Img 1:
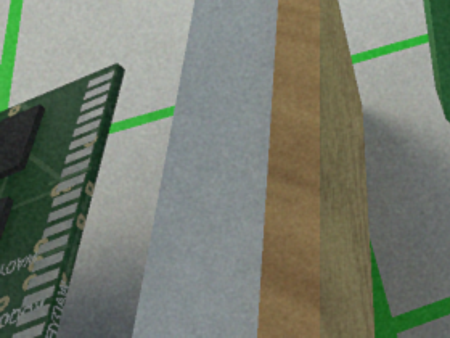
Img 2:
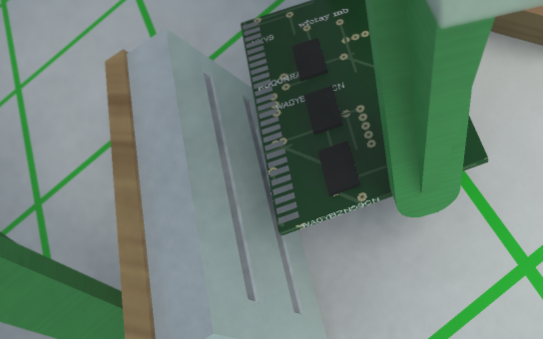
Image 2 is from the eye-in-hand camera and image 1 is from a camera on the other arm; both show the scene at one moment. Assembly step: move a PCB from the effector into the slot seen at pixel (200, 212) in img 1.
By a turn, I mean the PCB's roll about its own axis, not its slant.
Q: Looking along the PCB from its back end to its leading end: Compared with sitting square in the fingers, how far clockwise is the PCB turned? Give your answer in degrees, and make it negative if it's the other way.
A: -2

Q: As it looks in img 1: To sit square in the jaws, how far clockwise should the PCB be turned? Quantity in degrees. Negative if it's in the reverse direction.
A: -2

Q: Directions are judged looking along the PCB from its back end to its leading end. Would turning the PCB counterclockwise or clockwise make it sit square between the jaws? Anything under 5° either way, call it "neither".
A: neither

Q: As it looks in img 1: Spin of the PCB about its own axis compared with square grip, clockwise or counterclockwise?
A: Clockwise
